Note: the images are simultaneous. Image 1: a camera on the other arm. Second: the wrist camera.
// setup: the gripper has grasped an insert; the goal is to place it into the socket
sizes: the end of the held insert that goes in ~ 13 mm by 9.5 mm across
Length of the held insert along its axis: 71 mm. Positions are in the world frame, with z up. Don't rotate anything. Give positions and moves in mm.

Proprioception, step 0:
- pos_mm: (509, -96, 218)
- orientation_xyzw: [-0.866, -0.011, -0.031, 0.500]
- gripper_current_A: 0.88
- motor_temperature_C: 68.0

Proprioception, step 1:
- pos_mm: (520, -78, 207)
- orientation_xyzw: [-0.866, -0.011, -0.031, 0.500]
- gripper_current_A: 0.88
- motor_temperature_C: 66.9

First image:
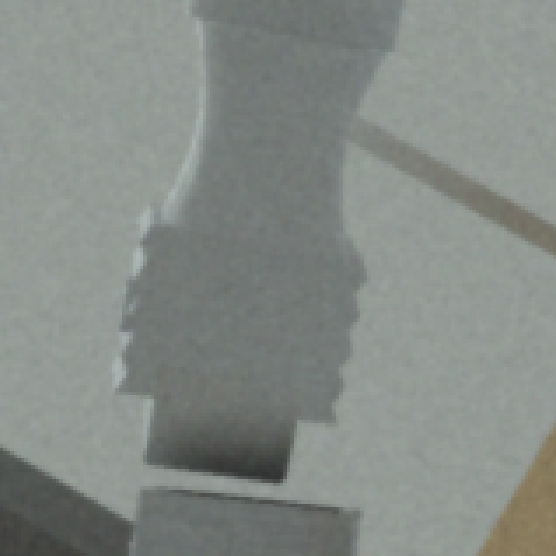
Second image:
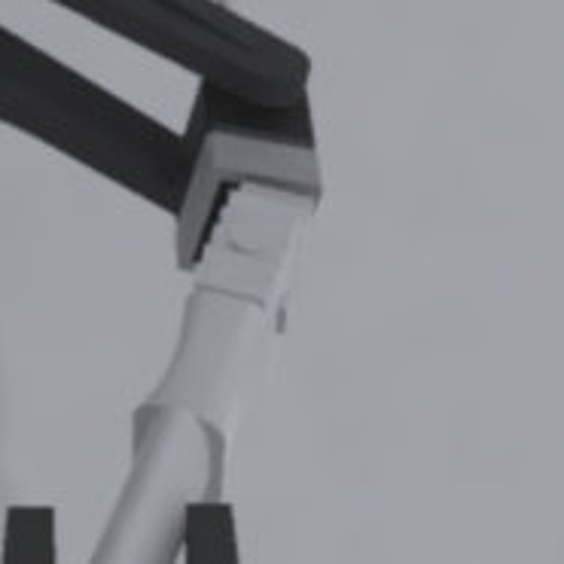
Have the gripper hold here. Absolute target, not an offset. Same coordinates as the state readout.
(520, -78, 207)
